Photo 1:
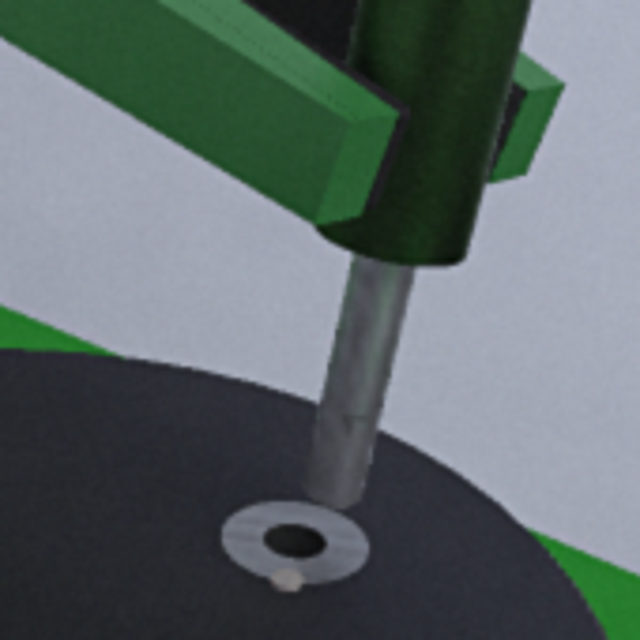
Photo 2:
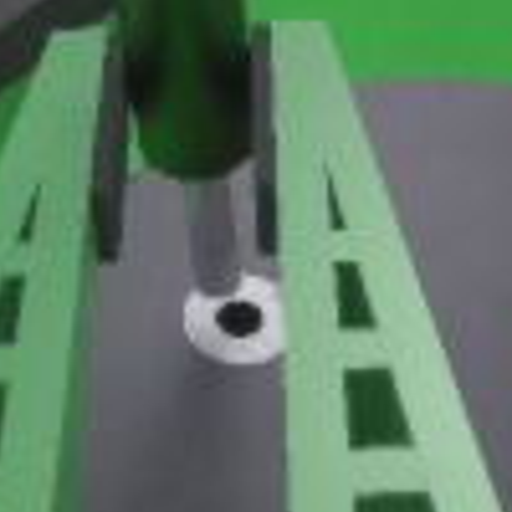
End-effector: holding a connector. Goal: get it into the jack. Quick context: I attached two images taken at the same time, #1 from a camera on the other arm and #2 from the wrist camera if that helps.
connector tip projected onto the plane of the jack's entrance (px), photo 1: (324, 538)
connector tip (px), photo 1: (329, 499)
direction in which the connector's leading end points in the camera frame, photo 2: [0.08, 0.73, 0.67]
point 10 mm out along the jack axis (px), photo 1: (311, 409)
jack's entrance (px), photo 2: (239, 318)
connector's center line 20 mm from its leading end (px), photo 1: (397, 206)
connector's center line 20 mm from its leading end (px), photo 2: (196, 119)
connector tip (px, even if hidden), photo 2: (219, 286)
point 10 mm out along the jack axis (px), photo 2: (244, 242)
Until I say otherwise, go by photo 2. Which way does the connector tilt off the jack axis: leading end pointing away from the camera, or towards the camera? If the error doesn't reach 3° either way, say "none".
none
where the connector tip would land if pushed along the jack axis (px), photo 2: (218, 309)
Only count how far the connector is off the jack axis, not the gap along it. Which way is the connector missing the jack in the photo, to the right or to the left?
It's missing it to the left.
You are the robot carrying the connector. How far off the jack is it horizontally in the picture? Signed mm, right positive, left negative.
-2 mm
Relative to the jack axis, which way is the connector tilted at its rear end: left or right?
left
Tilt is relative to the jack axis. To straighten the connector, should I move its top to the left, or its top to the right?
Top to the right
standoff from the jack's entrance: 3 mm
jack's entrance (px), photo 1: (295, 541)
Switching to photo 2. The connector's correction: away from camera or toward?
Toward the camera.
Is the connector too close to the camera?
No.
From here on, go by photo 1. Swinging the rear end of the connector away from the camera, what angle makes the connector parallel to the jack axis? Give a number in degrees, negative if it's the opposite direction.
-5
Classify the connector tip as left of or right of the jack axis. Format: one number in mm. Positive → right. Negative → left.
+2
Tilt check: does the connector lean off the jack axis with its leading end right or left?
left
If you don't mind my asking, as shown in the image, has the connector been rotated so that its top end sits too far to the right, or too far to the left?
Its top end sits 5° too far to the right.
